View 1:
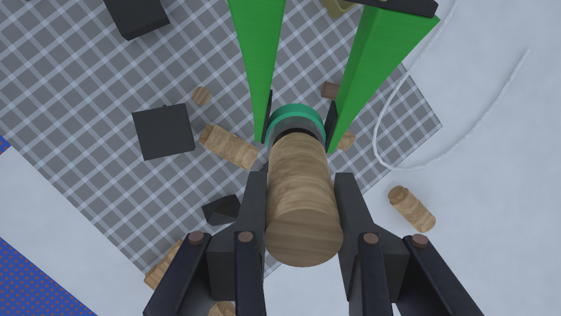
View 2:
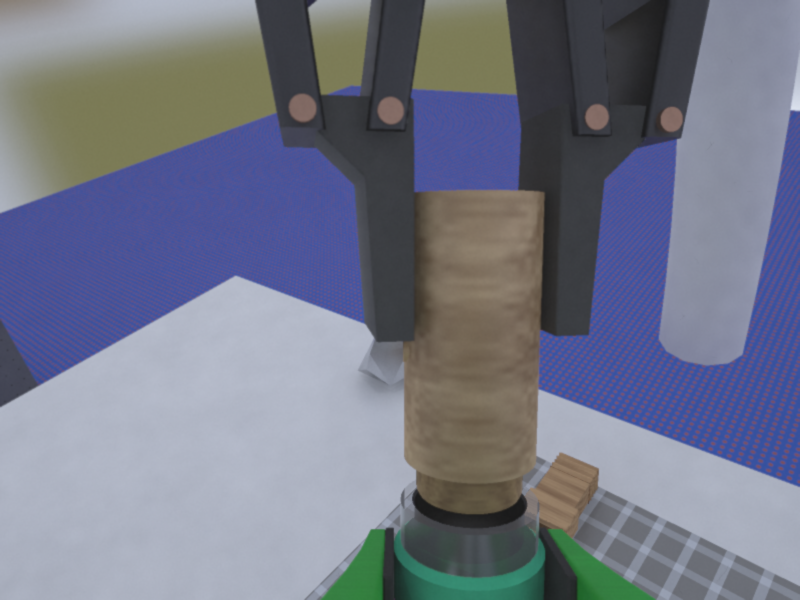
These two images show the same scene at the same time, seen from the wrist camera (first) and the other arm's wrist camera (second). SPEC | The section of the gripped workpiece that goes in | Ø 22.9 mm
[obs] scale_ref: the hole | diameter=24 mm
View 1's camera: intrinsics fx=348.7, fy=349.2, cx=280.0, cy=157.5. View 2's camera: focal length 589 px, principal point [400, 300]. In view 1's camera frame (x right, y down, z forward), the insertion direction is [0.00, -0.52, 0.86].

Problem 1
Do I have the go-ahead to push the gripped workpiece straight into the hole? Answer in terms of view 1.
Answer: Yes. It's lined up and straight, so slide it straight in.
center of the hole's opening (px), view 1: [296, 149]
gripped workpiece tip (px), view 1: [296, 151]
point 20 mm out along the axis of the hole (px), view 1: [297, 170]
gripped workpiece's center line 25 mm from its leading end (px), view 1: [299, 178]
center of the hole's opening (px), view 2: [469, 499]
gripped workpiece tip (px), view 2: [468, 489]
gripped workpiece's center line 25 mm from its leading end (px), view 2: [470, 377]
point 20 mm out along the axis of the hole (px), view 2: [470, 410]
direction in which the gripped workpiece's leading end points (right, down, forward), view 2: [0.00, 0.99, 0.13]
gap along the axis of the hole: 2.3 mm
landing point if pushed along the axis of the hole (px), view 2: [468, 499]
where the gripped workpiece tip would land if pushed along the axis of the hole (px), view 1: [296, 148]
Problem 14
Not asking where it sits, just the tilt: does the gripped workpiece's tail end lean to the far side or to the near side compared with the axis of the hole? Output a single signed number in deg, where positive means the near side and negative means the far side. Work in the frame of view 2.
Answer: 0
